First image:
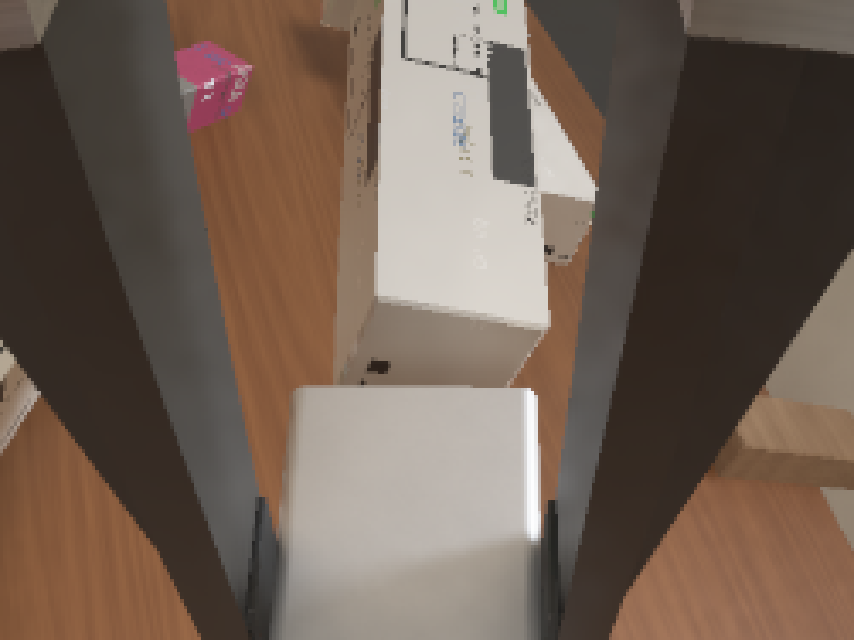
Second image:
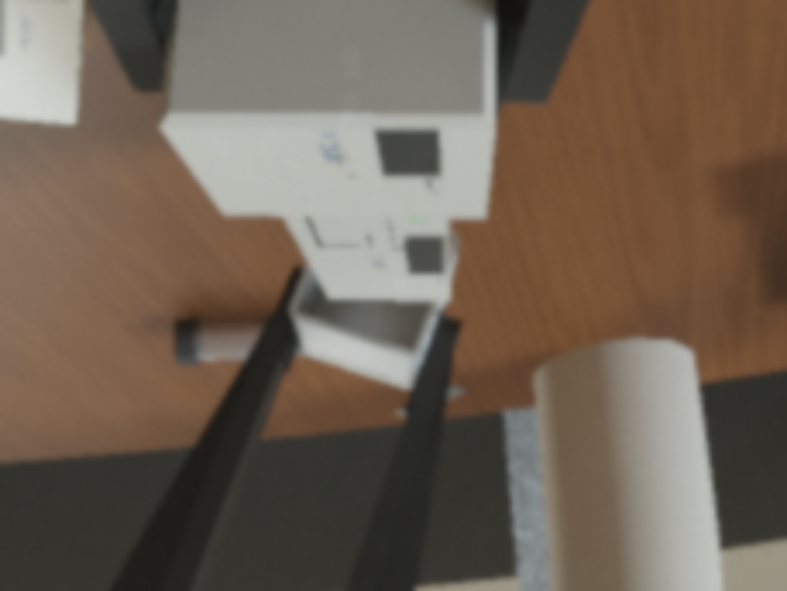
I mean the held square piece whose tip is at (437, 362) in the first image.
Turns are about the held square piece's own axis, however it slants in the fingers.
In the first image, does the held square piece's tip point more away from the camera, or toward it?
toward
